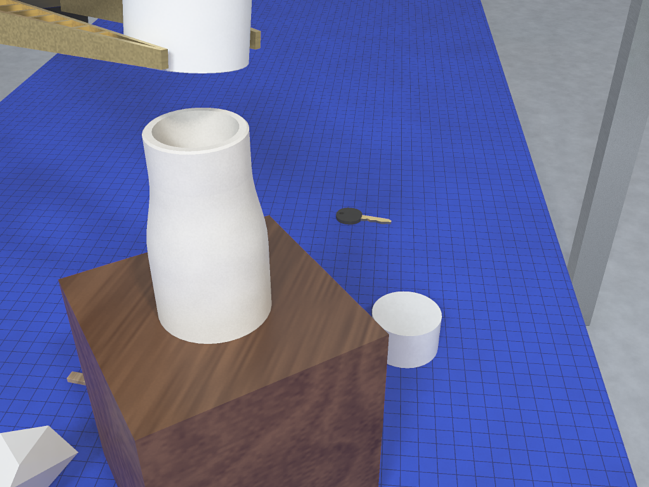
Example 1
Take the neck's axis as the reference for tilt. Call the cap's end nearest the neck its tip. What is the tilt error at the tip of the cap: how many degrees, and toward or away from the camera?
7° toward the camera
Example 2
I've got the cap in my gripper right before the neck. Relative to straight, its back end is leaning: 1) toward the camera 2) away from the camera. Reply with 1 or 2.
2
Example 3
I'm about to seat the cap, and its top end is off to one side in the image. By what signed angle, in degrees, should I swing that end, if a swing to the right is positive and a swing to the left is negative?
-7°
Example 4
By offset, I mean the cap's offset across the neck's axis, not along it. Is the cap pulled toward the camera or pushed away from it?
pushed
